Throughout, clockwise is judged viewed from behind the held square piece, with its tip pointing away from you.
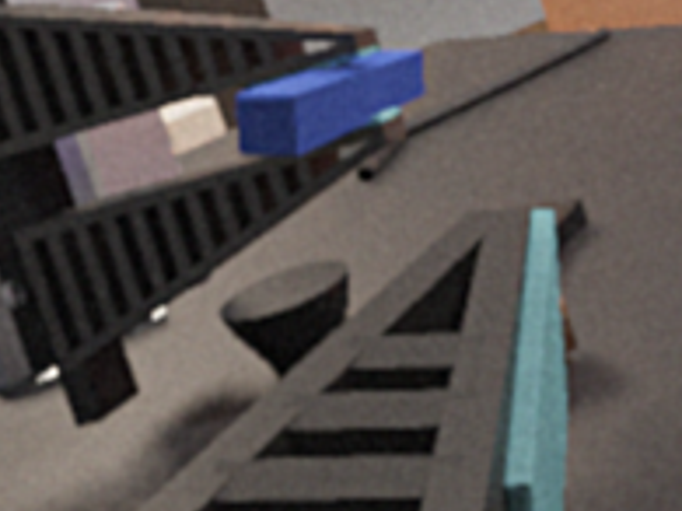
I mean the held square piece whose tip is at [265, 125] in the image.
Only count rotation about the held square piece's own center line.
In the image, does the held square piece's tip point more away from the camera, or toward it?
Toward

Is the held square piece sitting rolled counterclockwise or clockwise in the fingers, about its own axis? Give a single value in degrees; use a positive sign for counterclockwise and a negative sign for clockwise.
15

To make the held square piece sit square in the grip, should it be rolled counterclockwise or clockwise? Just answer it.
Clockwise
